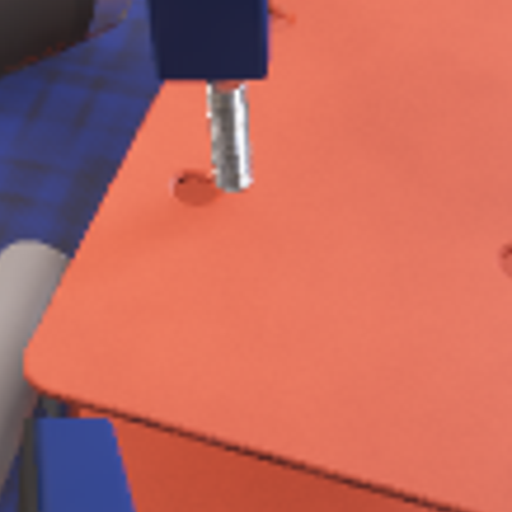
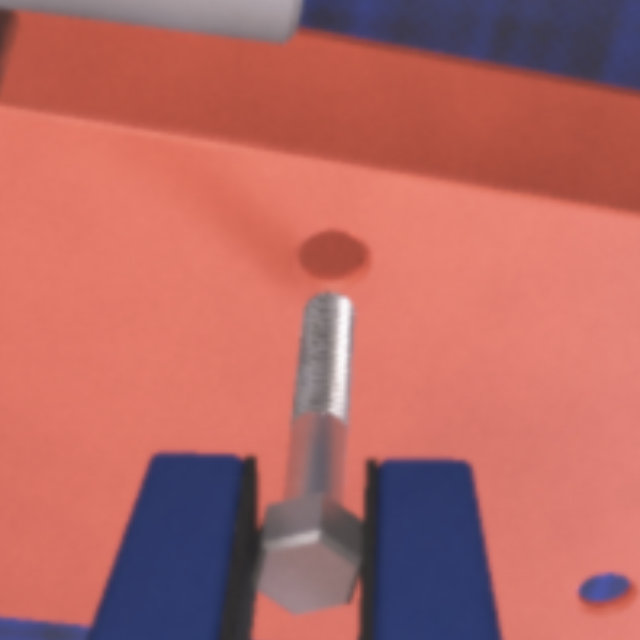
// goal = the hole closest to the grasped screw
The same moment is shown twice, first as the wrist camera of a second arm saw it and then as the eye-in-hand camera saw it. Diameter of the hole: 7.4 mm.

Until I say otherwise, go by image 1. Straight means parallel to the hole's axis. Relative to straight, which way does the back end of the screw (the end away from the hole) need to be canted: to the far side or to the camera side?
Far side

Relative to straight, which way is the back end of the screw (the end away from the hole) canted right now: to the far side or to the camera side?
Camera side

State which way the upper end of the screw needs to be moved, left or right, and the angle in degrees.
Right, 6 degrees

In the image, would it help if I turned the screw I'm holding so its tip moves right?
No

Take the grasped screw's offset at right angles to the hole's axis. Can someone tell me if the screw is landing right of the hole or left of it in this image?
It's landing right of it.

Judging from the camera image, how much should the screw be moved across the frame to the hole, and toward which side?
5.6 mm toward the left

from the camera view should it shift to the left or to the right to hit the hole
to the left
